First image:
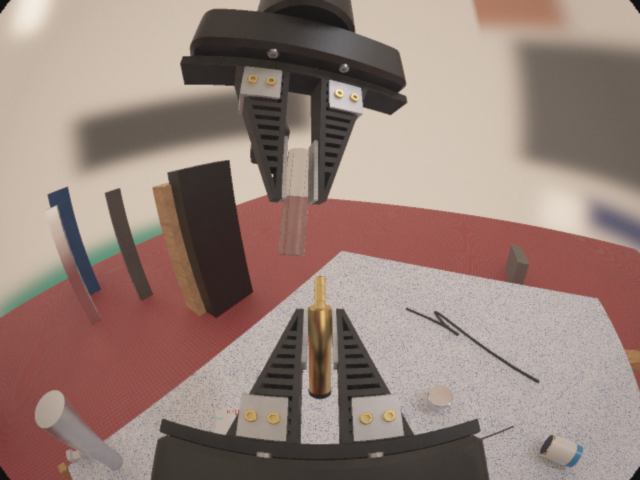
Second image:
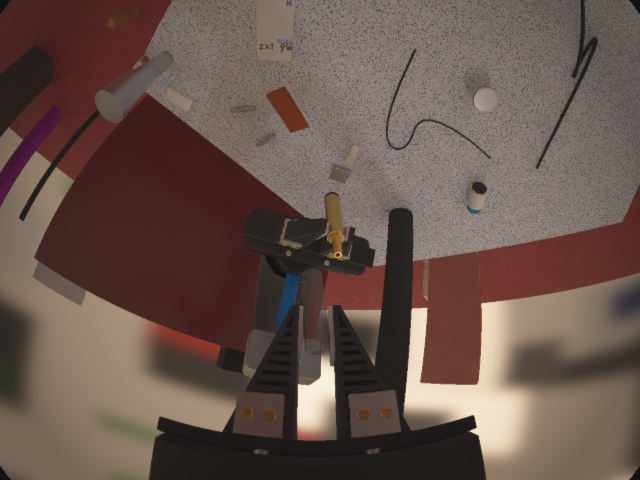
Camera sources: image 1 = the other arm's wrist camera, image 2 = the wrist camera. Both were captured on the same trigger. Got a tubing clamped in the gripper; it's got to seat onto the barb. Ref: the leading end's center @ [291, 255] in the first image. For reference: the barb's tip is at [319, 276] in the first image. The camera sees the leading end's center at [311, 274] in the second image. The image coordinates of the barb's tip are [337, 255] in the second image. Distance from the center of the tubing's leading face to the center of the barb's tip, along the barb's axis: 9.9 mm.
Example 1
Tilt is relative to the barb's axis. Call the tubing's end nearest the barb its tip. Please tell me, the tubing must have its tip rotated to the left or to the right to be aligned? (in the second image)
To the right.
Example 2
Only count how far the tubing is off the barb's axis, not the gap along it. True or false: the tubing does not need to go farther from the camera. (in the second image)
True
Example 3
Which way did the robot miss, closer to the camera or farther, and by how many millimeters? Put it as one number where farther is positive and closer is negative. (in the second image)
+4.3 mm
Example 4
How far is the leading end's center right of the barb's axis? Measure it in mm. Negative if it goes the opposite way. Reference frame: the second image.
-14.5
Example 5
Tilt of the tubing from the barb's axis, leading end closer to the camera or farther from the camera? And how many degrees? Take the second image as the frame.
Closer, 2°
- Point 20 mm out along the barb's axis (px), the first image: [319, 231]
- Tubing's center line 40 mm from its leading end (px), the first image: [299, 161]
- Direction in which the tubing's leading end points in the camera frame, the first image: [-0.07, 1.00, -0.03]
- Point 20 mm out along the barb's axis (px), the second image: [340, 282]
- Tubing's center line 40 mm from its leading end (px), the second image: [317, 343]
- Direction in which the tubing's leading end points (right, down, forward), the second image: [-0.08, -0.66, 0.75]
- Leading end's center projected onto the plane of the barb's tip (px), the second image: [311, 261]
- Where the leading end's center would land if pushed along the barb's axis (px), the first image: [291, 278]
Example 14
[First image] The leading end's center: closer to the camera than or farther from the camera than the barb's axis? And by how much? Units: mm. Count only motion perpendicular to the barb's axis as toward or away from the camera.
Closer, 8.9 mm
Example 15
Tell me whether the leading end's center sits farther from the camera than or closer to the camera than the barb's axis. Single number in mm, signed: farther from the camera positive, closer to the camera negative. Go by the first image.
-8.9
